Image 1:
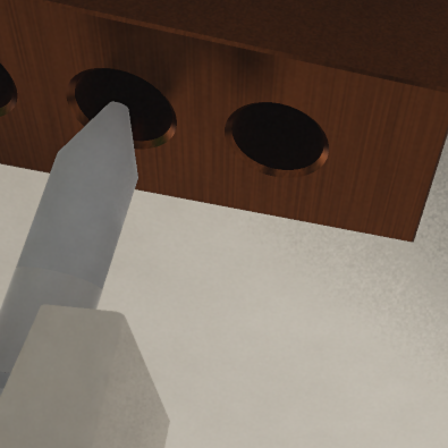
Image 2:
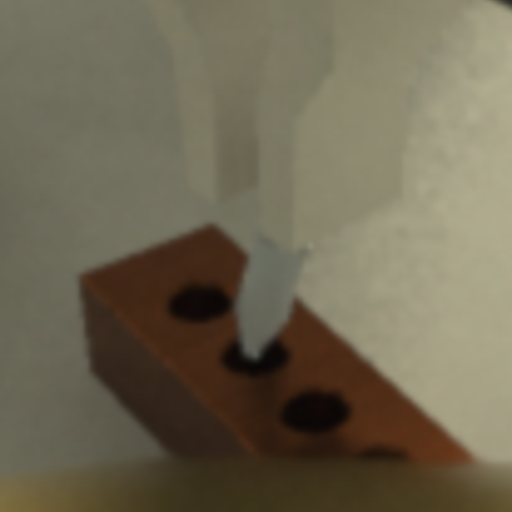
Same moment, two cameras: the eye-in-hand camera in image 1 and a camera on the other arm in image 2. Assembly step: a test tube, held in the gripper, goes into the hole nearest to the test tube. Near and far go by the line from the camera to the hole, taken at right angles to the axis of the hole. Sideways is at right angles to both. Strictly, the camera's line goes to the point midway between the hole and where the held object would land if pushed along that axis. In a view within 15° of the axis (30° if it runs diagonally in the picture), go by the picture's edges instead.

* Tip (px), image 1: (118, 106)
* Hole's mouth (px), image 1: (122, 110)
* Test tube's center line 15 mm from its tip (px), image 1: (74, 236)
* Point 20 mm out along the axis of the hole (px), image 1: (53, 255)
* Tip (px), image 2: (250, 353)
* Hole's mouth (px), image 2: (255, 353)
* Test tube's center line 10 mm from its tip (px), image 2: (266, 296)
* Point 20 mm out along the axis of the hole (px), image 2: (248, 245)
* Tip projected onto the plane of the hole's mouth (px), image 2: (250, 356)
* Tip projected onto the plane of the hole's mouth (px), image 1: (120, 103)

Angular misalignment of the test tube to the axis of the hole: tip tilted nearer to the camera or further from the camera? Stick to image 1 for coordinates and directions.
Nearer

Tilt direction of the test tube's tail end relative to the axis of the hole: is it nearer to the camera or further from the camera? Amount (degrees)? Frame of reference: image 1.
19 deg further

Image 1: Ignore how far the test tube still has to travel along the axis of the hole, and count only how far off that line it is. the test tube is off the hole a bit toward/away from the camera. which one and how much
toward, 1 mm

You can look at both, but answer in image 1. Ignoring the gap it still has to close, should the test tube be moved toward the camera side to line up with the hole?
No

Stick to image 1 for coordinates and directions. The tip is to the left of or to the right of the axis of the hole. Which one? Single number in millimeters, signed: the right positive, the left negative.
0

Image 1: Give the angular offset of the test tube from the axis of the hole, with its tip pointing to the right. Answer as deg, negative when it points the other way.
-6

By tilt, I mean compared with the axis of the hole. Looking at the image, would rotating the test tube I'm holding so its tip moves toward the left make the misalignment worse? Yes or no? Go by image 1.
Yes
